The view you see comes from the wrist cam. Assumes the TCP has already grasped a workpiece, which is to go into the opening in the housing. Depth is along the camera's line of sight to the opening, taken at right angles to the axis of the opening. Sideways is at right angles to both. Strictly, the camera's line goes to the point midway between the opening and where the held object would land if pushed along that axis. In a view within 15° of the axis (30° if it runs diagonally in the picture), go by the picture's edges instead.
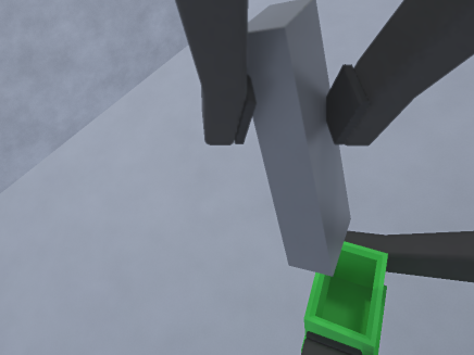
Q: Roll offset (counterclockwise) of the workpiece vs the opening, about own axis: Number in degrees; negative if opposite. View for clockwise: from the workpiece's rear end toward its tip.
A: -1
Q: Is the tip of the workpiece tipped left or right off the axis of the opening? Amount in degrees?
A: 8 degrees right
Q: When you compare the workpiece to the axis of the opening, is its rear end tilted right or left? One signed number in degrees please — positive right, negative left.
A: -8
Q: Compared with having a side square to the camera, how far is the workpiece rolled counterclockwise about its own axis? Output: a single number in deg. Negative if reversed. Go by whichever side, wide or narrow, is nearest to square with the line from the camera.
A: -22
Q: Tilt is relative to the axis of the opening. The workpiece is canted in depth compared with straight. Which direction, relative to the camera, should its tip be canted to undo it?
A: Away from the camera
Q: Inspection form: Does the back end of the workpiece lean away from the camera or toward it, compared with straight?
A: The back end leans 15° away from the camera.
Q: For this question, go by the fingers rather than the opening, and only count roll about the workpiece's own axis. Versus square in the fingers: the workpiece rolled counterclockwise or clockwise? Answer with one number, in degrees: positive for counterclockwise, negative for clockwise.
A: -35
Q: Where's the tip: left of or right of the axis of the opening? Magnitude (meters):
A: 0.0072 m left
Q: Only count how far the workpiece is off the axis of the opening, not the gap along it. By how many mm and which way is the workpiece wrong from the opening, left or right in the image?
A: 7.2 mm left
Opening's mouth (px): (347, 285)
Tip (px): (321, 242)
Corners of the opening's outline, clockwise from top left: (331, 244), (377, 258), (365, 333), (314, 313)
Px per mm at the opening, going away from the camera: 3.1
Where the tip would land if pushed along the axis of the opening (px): (322, 284)
